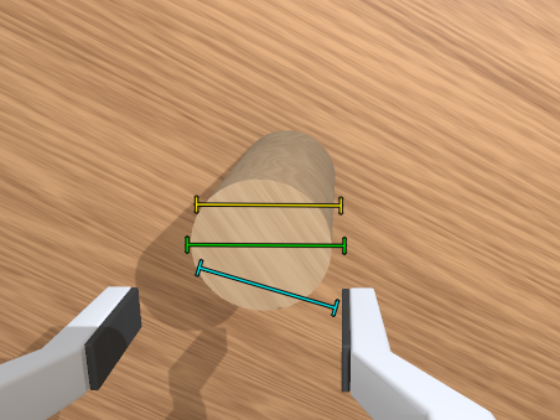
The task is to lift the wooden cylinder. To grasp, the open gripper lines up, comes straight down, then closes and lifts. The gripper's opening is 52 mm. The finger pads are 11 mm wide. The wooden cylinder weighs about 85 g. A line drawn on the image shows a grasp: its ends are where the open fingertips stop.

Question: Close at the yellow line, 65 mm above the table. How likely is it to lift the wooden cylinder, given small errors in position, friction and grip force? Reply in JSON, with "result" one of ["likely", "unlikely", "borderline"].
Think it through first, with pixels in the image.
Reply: Open fingertips: [196, 204] and [340, 205]
Way in: clear.
The fingers overlap it by 21 mm from their tips.
Width at the pads: 44 mm
Once gripped, the pads press on it about 5° from head-on.
Weight: about 85 g
Center of mass: [277, 205], 7 mm horizontally from the middle of where it's gripped
The pads can hold that.
Answer: {"result": "likely"}
